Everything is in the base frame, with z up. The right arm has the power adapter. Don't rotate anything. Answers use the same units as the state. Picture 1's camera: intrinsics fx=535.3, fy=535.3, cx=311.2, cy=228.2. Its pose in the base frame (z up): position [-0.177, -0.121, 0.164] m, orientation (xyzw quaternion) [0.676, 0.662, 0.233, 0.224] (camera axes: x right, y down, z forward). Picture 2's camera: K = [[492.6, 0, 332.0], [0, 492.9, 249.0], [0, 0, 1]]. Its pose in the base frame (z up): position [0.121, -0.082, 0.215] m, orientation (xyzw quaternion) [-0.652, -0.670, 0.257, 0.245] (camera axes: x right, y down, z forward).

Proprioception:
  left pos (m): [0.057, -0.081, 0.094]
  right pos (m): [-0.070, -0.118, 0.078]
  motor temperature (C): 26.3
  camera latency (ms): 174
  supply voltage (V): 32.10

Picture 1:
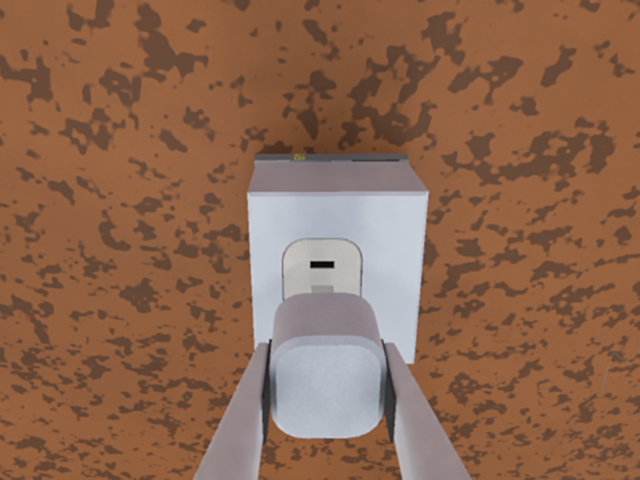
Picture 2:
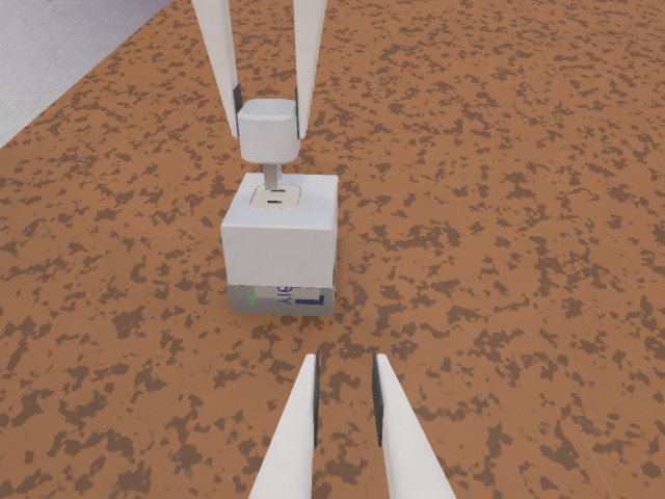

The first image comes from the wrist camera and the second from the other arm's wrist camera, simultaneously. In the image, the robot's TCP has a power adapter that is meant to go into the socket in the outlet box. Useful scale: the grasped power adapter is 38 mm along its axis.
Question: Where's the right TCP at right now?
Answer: [-0.070, -0.118, 0.078]

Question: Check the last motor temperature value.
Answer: 26.3 C
